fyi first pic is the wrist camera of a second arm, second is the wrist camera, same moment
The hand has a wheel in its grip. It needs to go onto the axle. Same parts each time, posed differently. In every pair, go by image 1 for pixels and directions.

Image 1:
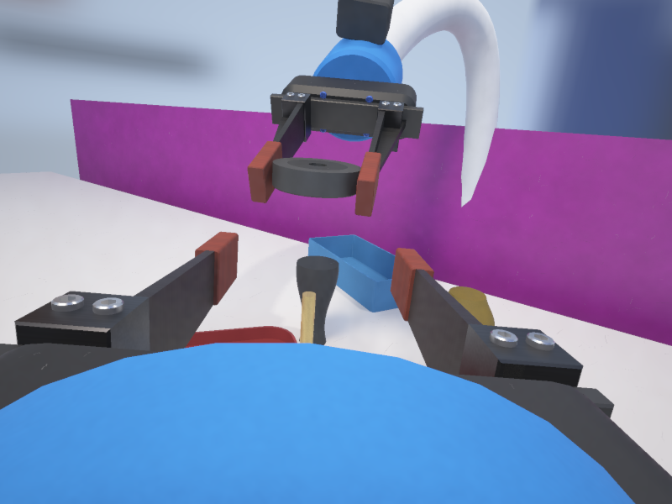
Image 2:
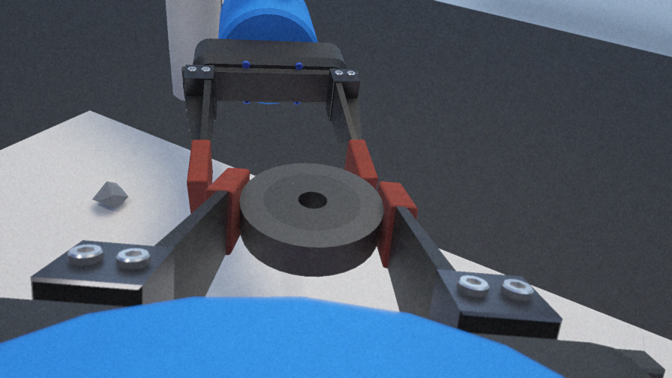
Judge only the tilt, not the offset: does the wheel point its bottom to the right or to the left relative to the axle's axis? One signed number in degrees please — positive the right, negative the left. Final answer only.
0
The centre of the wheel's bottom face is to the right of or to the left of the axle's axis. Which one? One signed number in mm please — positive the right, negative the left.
0
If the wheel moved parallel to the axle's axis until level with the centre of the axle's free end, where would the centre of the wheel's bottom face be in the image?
[309, 295]

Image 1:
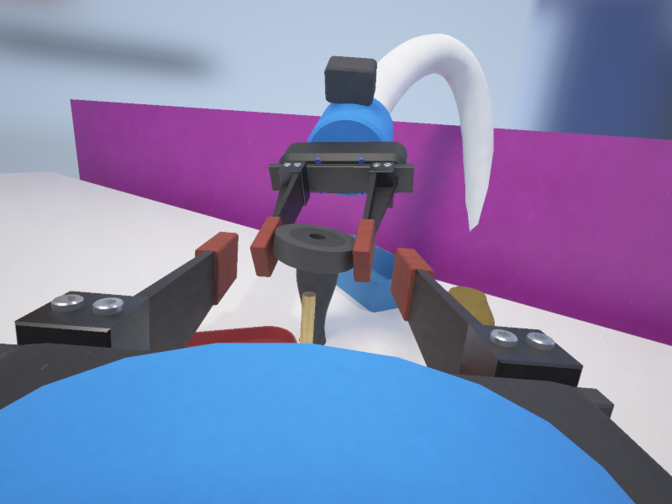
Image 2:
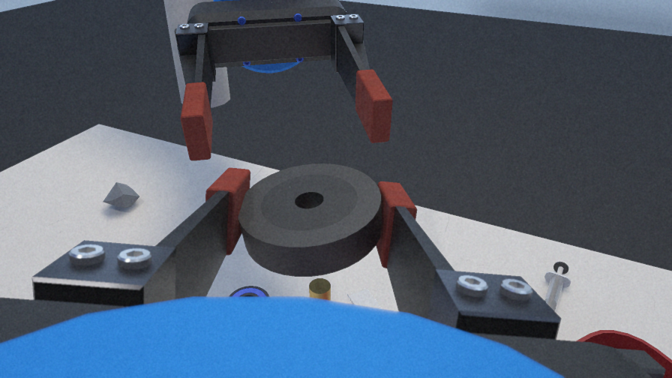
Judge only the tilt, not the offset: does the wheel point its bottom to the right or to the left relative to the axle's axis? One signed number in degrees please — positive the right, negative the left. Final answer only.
-6
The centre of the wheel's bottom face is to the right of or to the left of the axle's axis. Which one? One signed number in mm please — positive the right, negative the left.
+2
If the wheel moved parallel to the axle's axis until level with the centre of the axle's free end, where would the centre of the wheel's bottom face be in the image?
[311, 296]
